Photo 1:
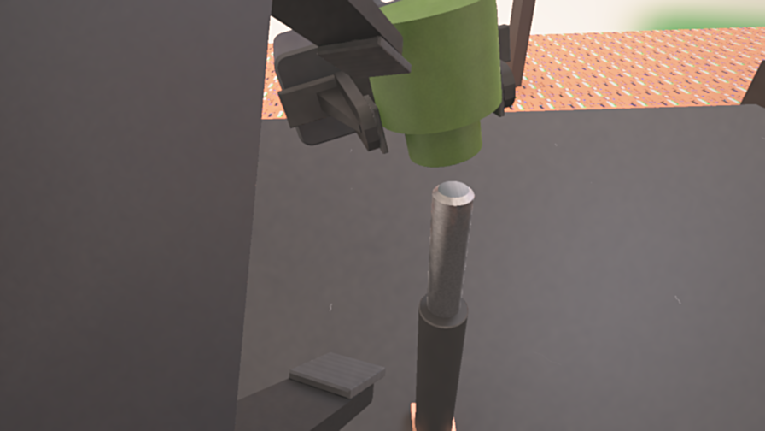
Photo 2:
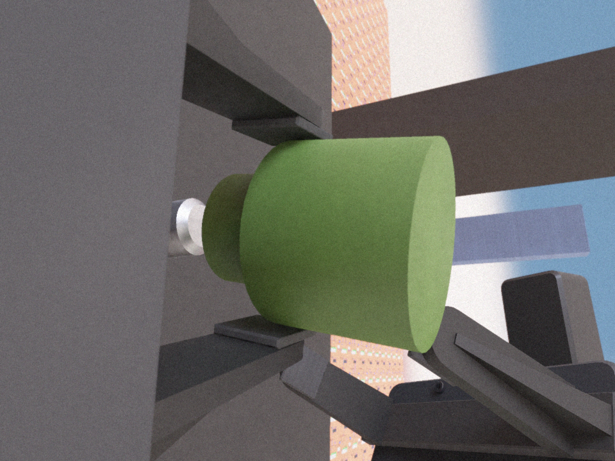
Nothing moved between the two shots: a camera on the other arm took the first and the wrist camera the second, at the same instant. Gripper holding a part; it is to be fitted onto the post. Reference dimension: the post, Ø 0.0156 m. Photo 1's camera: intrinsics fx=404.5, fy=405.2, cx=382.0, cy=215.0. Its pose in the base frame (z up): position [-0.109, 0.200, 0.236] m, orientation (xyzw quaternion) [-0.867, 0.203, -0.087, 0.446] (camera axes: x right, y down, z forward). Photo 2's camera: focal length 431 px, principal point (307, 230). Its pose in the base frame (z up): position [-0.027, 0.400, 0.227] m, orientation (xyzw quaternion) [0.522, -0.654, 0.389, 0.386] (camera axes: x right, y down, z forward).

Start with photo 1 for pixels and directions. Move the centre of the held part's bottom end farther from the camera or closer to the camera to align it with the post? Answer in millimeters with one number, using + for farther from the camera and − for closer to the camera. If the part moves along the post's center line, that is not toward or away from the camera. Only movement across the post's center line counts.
-4
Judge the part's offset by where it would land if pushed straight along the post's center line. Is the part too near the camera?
No
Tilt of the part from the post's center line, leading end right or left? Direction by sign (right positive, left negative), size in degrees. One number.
11.0
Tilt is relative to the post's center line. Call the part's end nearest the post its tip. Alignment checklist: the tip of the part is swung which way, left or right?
right
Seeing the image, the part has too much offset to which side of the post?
The left
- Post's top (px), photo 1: (453, 189)
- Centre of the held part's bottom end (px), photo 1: (445, 149)
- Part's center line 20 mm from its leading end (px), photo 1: (437, 95)
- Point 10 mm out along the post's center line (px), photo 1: (455, 165)
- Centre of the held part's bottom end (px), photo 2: (237, 227)
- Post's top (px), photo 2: (201, 225)
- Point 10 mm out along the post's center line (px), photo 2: (233, 221)
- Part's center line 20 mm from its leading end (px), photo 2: (309, 233)
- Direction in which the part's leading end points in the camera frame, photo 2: [-0.88, -0.07, 0.47]
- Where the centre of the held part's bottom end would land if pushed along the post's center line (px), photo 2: (190, 233)
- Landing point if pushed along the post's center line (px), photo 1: (442, 183)
